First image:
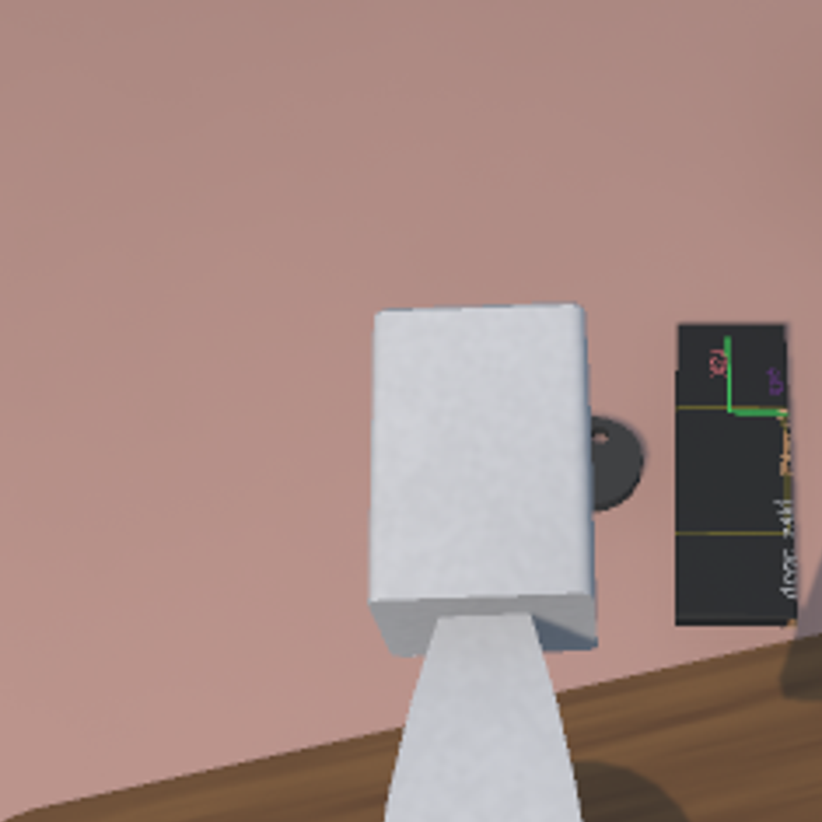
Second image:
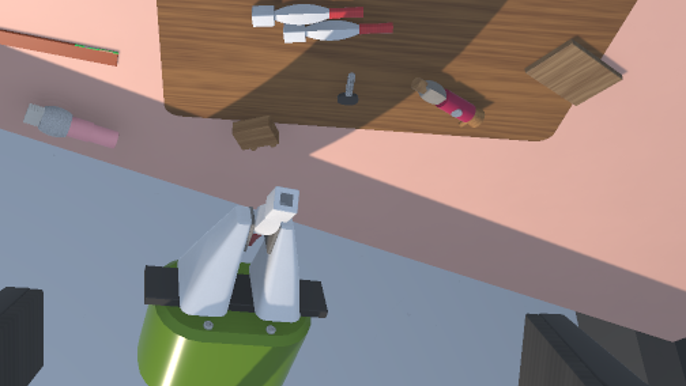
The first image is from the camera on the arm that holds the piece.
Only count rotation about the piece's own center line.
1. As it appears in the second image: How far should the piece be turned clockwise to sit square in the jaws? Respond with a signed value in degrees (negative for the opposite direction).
-4
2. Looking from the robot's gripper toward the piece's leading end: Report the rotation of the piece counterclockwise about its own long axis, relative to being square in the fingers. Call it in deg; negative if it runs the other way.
4
